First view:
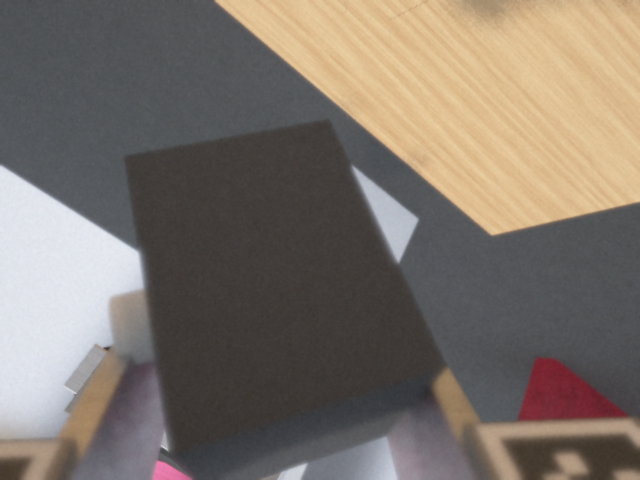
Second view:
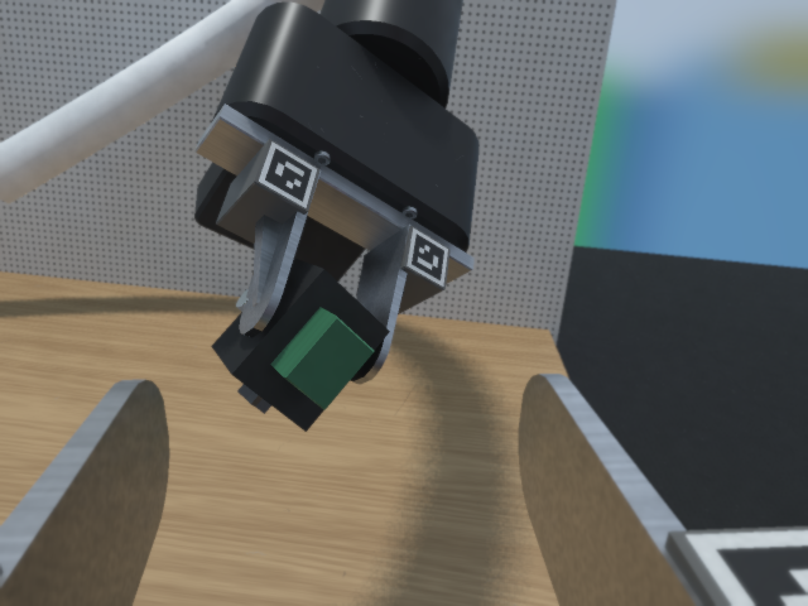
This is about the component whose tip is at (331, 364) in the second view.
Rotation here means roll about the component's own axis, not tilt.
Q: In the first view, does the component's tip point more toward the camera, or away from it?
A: Away

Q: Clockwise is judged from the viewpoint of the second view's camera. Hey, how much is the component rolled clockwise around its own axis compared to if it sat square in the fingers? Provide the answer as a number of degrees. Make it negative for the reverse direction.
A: +15

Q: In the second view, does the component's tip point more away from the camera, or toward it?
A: Toward
